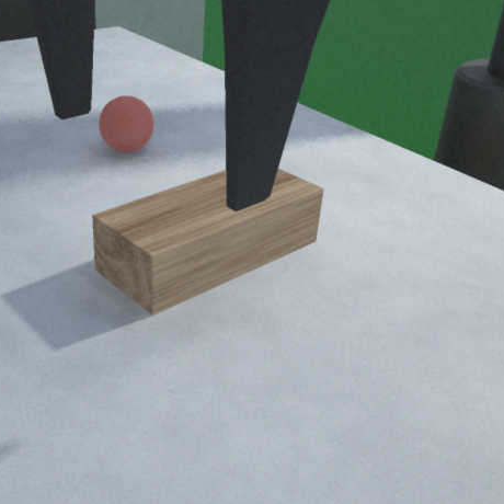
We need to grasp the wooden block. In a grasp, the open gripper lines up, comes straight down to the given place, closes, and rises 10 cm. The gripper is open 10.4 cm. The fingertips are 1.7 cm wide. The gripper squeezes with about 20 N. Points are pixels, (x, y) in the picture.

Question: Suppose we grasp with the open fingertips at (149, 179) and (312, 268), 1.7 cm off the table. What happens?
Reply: It's held firmly, and lifts cleanly.
